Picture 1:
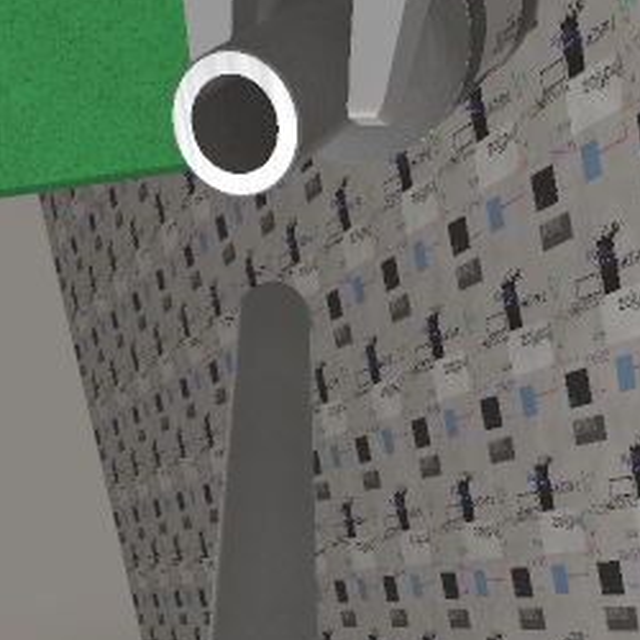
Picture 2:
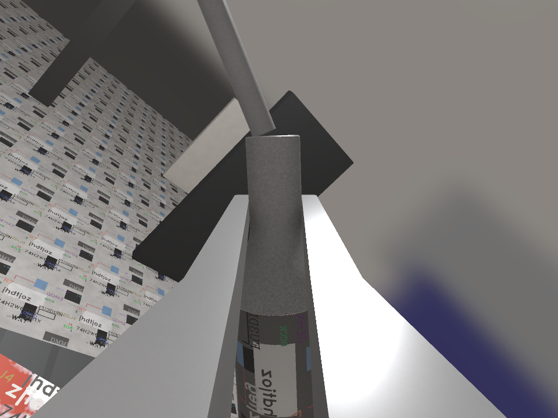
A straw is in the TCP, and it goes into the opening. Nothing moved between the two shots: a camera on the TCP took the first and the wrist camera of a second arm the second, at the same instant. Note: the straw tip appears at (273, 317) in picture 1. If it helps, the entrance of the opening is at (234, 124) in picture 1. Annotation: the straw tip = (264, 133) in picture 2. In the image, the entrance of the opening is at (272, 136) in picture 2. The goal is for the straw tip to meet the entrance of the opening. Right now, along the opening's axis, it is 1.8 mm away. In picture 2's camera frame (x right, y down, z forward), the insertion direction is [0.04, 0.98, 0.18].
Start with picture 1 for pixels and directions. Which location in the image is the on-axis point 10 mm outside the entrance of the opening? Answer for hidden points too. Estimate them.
(205, 144)

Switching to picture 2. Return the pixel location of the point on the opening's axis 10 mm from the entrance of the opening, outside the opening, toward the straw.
(271, 104)

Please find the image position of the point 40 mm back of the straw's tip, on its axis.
(224, 33)

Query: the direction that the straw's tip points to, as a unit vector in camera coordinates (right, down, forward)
[0.37, 0.91, 0.17]

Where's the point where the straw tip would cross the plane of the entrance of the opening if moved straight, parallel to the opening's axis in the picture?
(264, 137)

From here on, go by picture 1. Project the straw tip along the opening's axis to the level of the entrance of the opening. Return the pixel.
(277, 313)

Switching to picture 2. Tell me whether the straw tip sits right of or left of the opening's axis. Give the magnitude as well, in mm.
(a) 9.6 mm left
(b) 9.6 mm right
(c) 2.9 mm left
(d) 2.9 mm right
c

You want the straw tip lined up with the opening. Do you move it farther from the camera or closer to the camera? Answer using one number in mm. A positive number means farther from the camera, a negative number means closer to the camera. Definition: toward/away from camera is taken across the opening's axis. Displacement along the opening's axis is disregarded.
-24.4

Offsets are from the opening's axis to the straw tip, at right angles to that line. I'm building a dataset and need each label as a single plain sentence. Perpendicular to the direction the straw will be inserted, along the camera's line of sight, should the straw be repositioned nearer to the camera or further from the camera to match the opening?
It should be repositioned nearer to the camera.
